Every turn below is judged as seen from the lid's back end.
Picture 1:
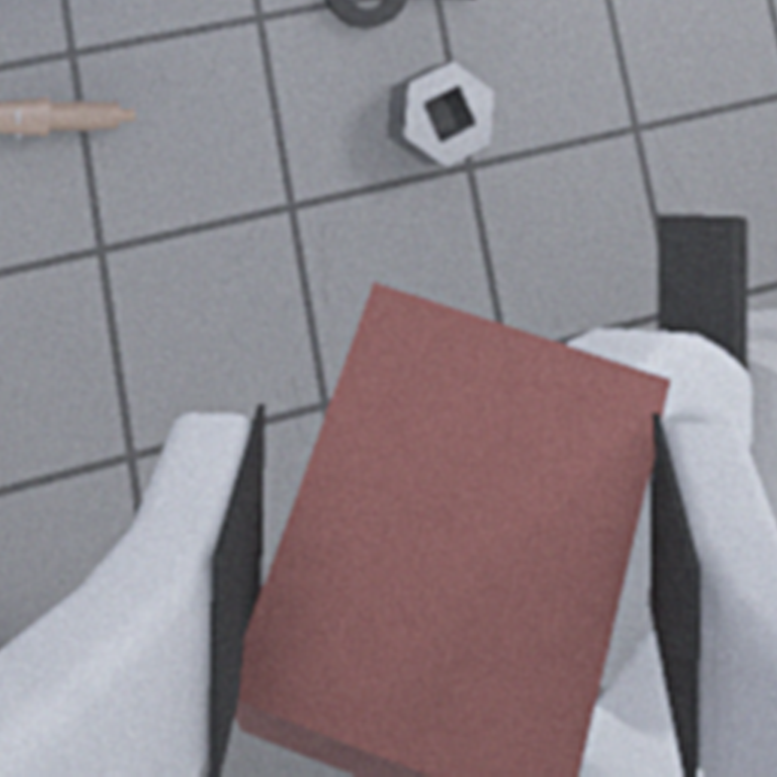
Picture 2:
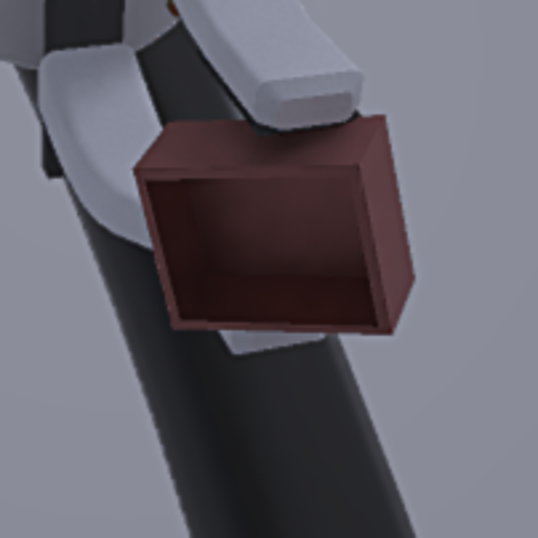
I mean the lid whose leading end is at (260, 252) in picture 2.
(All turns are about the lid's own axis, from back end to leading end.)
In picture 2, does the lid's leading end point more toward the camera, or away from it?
toward

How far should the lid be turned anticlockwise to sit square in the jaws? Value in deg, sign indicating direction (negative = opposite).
17
